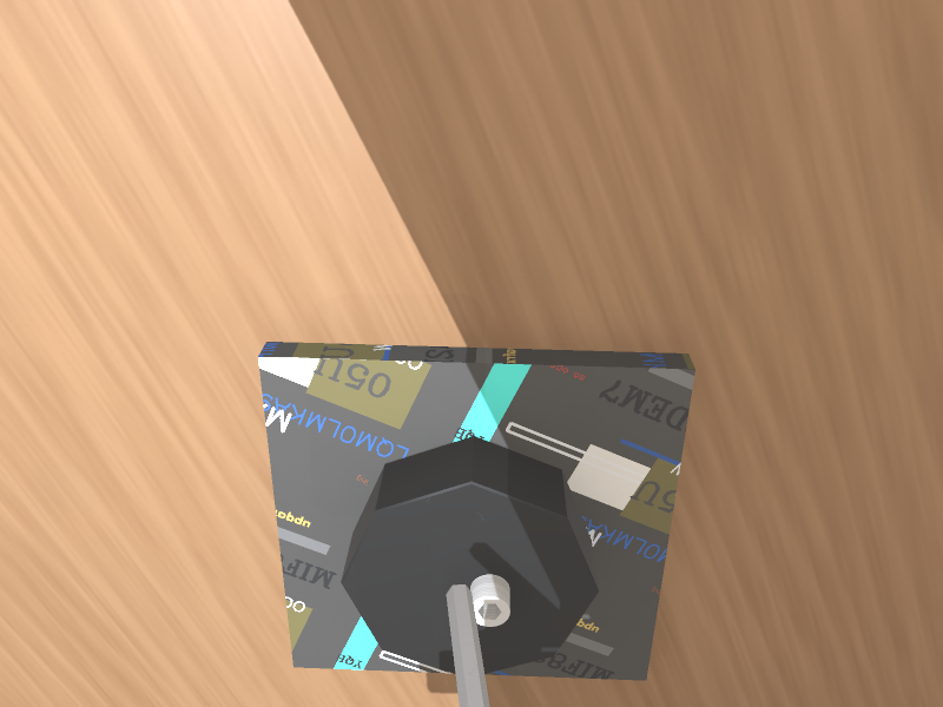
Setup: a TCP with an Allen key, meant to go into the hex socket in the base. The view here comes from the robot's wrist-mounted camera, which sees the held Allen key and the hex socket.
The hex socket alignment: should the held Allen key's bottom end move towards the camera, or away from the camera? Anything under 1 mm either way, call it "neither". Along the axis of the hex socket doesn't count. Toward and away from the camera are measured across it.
Away
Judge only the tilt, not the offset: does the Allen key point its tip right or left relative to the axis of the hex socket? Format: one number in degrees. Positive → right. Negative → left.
-8.0
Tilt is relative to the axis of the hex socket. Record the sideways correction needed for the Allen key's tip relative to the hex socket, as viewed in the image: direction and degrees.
Right, 8.0°
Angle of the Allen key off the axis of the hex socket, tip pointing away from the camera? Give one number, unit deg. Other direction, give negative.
+1.9
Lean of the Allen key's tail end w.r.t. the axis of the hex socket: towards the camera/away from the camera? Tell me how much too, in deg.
Towards, 1.9 degrees
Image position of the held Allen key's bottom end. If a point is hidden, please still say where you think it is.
(458, 592)
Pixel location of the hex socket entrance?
(489, 611)
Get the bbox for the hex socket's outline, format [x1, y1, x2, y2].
[478, 603, 501, 619]
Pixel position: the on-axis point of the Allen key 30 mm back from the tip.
(473, 699)
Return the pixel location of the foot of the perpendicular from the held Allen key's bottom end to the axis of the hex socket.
(488, 665)
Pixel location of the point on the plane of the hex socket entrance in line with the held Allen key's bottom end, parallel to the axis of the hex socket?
(462, 541)
